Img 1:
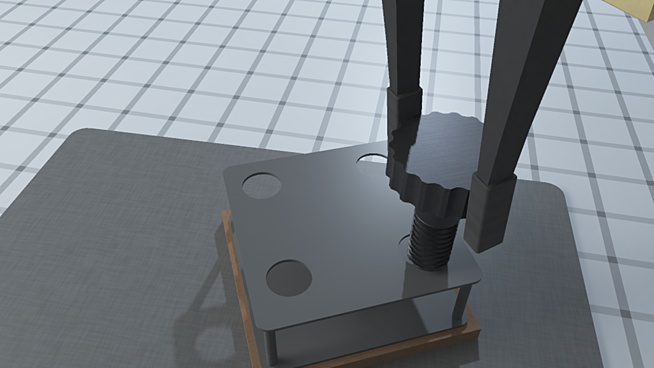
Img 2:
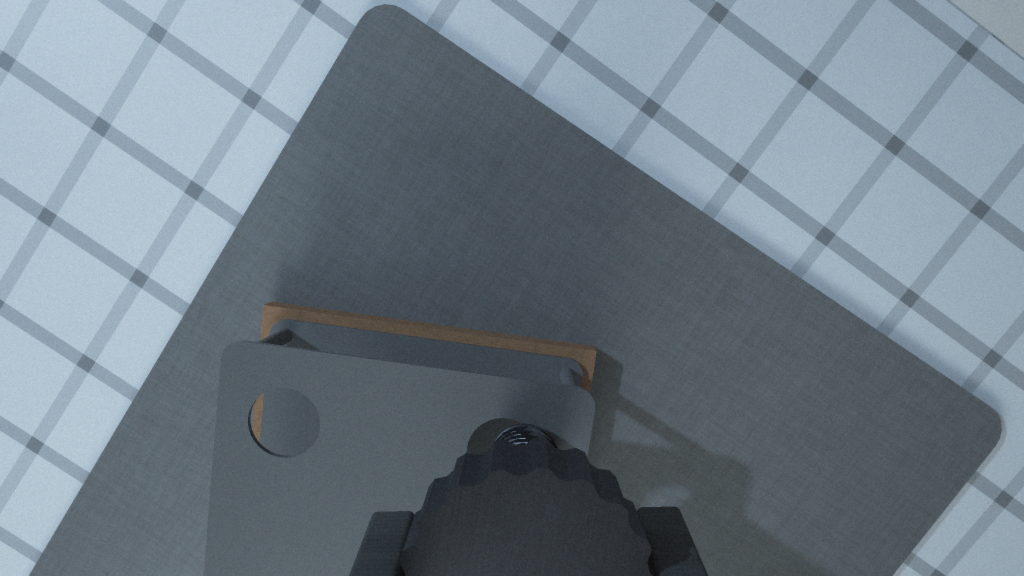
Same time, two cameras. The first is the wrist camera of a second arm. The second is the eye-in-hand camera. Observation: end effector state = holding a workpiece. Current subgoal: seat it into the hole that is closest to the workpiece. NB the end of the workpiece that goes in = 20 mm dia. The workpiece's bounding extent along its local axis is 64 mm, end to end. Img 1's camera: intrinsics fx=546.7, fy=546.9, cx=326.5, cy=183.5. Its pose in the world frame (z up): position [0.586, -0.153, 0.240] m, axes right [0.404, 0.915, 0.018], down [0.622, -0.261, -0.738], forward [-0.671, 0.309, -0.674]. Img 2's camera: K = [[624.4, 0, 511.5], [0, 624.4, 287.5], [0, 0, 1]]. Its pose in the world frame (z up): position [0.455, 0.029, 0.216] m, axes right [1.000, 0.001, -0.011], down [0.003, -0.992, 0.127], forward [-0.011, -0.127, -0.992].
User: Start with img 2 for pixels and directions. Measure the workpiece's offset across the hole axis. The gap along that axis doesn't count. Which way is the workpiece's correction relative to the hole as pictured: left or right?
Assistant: Left
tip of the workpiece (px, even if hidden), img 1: (427, 255)
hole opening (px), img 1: (420, 249)
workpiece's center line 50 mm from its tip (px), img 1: (445, 174)
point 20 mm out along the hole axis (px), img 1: (426, 219)
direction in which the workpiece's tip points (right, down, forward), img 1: [-0.02, 0.74, 0.67]
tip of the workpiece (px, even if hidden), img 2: (524, 455)
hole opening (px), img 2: (502, 453)
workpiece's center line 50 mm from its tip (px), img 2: (526, 551)
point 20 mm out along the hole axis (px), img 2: (500, 483)
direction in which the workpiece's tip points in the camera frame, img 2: [0.01, -0.13, 0.99]
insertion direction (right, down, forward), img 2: [0.01, -0.13, 0.99]
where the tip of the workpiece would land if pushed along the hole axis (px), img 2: (524, 452)
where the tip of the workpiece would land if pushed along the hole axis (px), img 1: (427, 258)
